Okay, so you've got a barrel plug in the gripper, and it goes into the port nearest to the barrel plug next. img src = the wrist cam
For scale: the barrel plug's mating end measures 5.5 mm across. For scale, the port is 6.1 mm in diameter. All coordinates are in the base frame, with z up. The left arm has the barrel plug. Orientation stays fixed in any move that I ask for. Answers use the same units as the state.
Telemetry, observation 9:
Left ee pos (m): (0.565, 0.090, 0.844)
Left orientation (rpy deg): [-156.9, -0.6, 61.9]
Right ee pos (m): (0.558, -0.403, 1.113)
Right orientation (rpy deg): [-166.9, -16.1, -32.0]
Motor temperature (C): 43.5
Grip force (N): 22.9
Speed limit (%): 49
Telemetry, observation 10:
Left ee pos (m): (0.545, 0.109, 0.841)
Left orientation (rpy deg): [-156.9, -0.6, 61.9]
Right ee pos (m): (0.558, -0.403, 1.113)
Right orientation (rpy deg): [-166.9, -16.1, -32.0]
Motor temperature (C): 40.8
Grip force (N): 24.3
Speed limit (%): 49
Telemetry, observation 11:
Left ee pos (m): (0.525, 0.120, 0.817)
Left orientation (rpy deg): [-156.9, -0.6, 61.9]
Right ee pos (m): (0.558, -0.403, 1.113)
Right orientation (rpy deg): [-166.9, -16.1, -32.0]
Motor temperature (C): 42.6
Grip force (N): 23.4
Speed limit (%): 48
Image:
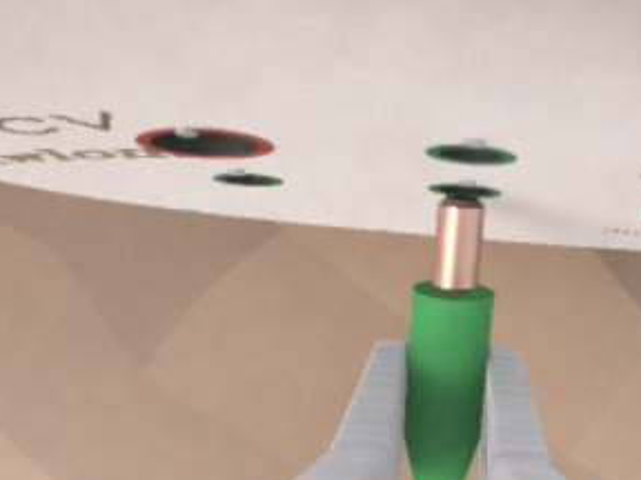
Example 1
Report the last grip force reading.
23.4 N
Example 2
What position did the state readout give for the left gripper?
(0.525, 0.120, 0.817)
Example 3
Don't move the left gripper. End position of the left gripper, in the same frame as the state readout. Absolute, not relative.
(0.525, 0.120, 0.817)
